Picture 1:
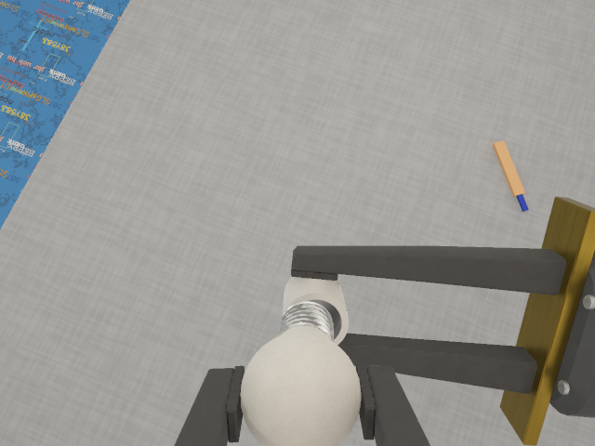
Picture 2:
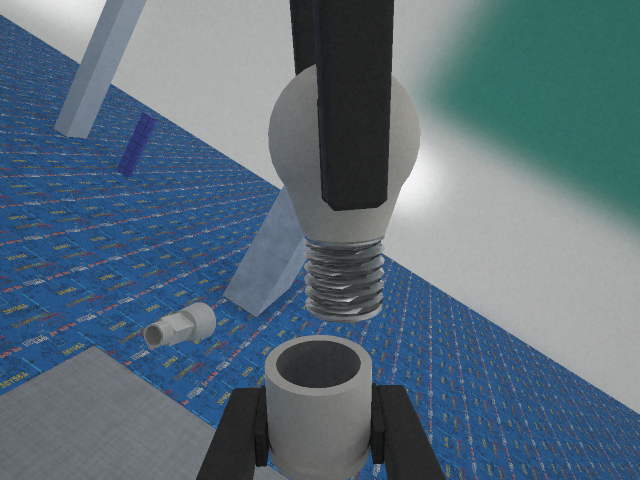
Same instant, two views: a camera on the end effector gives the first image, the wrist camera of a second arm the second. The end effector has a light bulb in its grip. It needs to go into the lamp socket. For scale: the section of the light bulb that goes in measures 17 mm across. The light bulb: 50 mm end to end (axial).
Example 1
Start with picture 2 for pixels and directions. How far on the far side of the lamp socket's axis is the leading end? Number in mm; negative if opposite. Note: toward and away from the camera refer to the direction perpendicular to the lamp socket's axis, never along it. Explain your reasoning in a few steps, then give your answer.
Picture 2: leading end at (344, 307), lamp socket at (318, 362)
Picture 1: leading end at (307, 323), lamp socket at (315, 323)
Let g be the gap along the axis, d the offset away from picture 2's camera, and s the offset to the right in picture 2
s ≈ 5.6 mm
In picture 2 it looks 11.3 mm out along the axis: 0.84 g + 0.55 d - 0.02 s = 11.3
In picture 1 it looks -2.6 mm across the axis (right is positive): -0.98 d + 0.21 s = -2.6
Solving: g = 11.1 mm, d = 3.9 mm
=> 3.9
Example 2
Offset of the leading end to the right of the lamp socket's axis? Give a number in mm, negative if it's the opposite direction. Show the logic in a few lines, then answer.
Leading end at (344, 307), lamp socket at (318, 362)
Gap along the axis ≈ 11.1 mm
Pushed straight in, it lands at (343, 352)
Its miss has a component of 25.4 px right
Scale that way ≈ 4.58 px/mm
Offset = 25.4 / 4.58 = 5.5 mm
=> 5.5
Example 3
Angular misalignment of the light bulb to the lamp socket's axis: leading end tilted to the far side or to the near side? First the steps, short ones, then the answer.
Leading end at (344, 307)
20 mm back along its center line: (343, 216)
If it were straight, that would be at (344, 218)
The difference has a component of 1.9 px to the far side
At about 1.44 px/mm, that's 1.9 / 1.44 = 1.3 mm
Its rear end leans asin(1.3 / 20) = 4° that way, so its leading end points to the near side
=> near side
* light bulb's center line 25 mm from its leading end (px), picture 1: (303, 368)
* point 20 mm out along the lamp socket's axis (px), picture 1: (318, 355)
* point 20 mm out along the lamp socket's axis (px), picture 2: (317, 276)
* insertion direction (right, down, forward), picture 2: [0.01, 0.94, 0.34]
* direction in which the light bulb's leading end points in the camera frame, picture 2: [0.01, 0.96, 0.28]
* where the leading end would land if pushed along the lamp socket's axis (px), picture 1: (306, 307)
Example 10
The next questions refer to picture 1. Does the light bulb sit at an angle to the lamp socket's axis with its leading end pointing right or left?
right
